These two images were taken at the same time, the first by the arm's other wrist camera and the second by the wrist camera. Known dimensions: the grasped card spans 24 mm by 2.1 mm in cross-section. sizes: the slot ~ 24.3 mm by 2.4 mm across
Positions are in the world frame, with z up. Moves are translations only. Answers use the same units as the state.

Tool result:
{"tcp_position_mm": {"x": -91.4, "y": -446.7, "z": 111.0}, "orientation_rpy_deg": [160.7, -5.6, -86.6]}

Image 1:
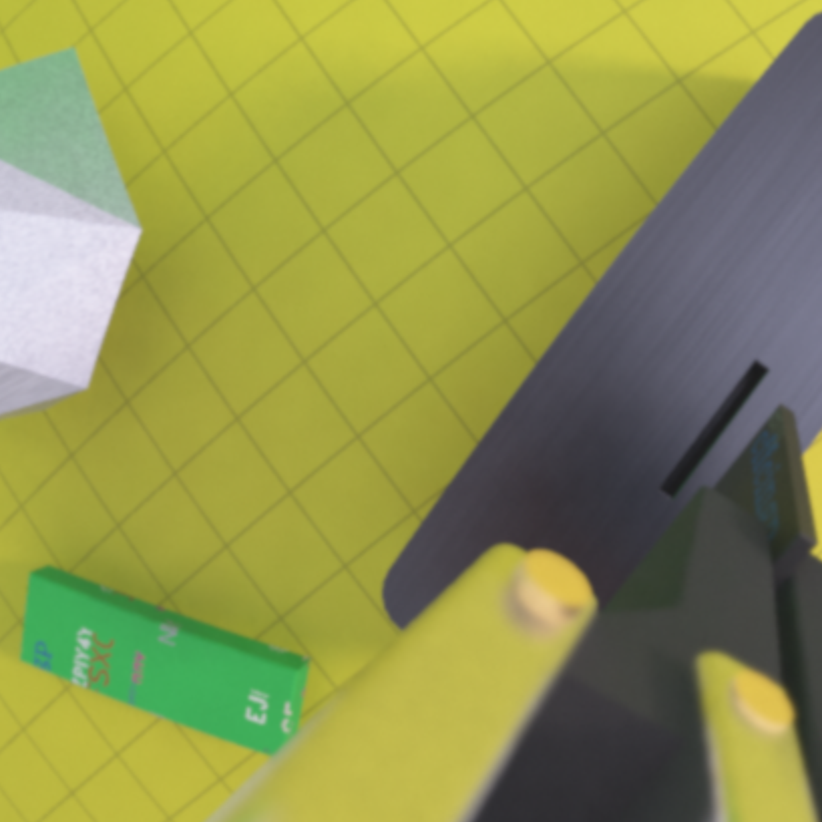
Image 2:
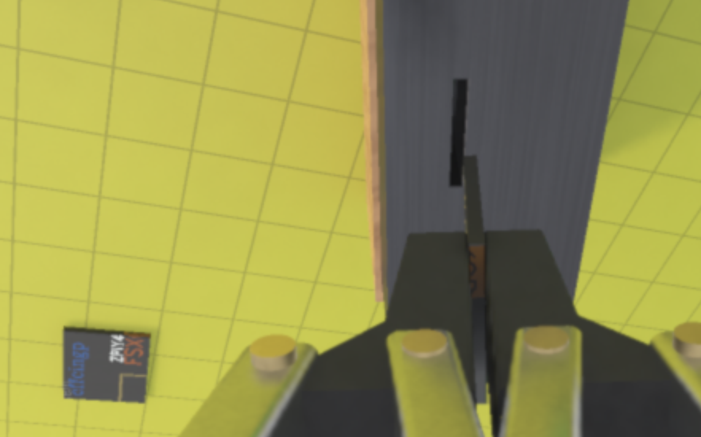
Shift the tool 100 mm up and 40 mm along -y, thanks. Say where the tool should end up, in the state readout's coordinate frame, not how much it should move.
{"x": -91.4, "y": -486.7, "z": 211.0}
